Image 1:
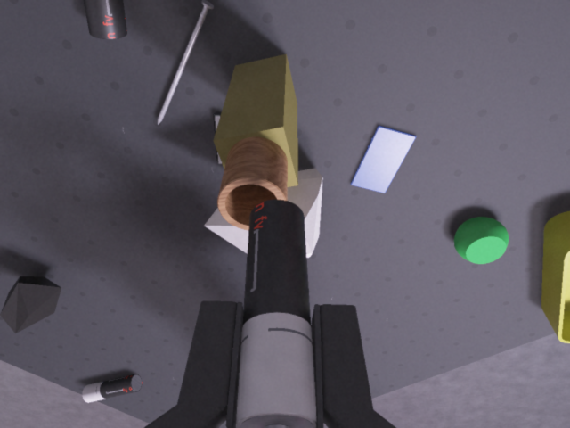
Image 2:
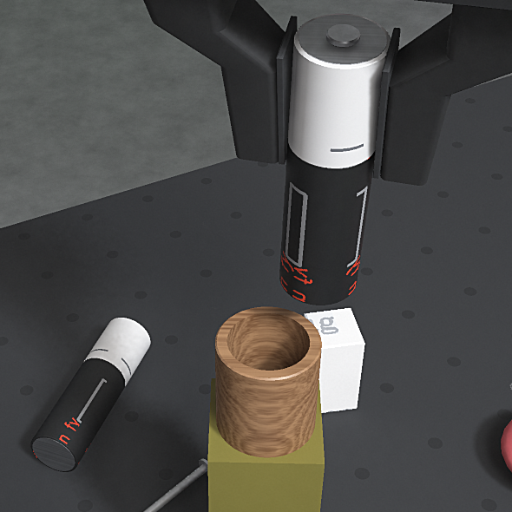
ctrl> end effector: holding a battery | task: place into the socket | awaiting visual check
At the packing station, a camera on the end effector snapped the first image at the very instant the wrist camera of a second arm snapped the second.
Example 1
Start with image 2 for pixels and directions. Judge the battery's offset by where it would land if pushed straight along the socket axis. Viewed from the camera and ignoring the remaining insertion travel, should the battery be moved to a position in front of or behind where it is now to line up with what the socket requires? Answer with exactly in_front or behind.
in_front
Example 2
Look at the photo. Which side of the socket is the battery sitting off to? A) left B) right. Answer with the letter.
B
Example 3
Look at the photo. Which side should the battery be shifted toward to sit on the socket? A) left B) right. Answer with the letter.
A
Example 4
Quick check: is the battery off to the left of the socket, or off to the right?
It's off to the right.
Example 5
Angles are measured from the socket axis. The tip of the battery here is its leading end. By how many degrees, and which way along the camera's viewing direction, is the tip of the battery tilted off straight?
5.8° away from the camera
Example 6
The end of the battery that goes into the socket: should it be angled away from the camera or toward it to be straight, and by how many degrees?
Toward the camera, 5.8°
